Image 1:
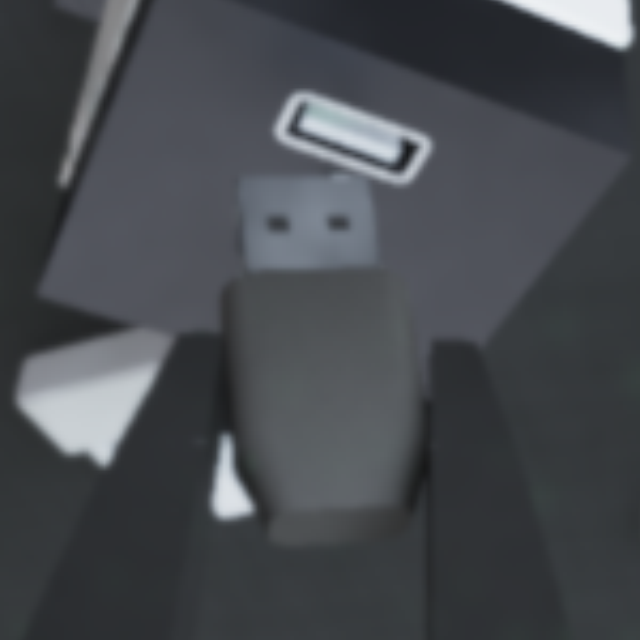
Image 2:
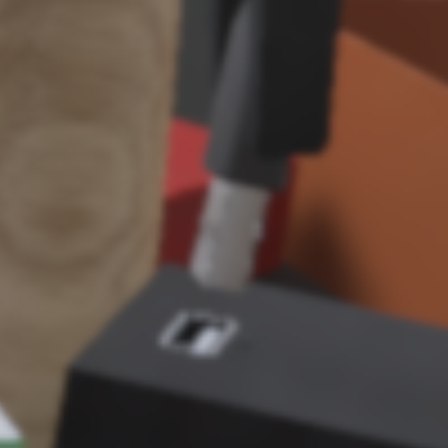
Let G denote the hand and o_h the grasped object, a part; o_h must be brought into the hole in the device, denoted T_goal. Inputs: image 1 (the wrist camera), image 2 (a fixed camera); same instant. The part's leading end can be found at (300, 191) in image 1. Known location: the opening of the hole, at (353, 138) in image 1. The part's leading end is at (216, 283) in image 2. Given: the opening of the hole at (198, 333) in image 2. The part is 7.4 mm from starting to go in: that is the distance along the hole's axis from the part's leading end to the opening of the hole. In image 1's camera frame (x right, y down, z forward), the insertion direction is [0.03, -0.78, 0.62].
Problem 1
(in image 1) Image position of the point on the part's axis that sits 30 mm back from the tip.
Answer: (334, 475)
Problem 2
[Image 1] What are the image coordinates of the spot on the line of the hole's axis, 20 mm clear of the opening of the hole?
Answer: (339, 297)
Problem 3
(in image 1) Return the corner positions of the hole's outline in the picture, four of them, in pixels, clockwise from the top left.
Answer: (300, 96), (425, 143), (402, 178), (280, 134)
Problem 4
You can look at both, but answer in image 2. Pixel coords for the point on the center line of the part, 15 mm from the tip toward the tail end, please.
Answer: (247, 154)
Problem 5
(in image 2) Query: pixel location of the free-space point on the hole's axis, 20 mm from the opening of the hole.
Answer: (230, 166)
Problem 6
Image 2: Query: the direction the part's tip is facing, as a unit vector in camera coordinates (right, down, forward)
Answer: [-0.23, 0.97, -0.01]
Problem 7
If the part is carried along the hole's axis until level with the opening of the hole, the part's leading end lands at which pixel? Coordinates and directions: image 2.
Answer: (205, 345)
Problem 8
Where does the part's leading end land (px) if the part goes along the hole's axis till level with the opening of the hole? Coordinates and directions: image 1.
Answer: (307, 136)
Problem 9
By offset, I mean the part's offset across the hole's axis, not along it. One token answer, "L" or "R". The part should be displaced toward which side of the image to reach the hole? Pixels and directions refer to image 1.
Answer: R
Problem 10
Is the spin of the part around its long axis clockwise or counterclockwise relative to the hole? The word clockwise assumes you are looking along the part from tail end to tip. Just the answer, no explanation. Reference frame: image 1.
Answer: Counterclockwise
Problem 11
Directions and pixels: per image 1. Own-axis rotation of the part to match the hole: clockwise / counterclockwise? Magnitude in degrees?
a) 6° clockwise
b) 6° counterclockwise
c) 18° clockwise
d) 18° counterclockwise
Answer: c
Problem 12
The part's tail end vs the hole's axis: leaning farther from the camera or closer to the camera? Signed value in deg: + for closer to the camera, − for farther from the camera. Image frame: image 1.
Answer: -4
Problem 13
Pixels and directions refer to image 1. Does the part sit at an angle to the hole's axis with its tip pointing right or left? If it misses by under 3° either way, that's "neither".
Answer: Left
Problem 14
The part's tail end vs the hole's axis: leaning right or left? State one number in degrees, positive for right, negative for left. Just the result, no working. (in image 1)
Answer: 10
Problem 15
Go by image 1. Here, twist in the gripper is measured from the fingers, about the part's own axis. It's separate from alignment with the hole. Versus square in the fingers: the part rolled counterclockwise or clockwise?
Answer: Clockwise
